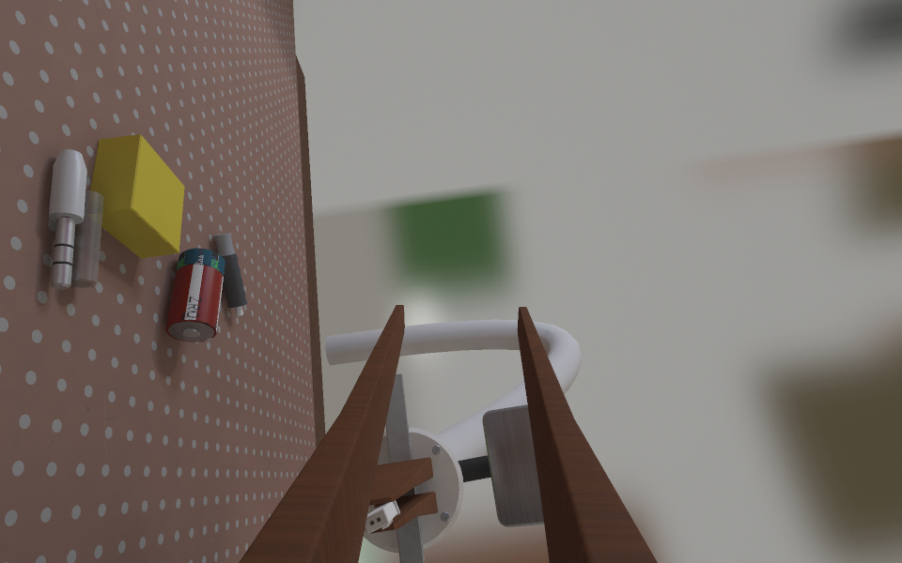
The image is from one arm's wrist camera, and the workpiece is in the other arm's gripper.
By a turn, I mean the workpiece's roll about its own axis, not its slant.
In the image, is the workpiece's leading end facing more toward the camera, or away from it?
Toward
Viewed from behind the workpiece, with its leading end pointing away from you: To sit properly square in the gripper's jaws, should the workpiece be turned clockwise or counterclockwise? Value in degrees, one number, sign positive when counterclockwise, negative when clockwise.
17.0
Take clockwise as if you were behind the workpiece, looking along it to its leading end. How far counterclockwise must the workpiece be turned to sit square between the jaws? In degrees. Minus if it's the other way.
17.0
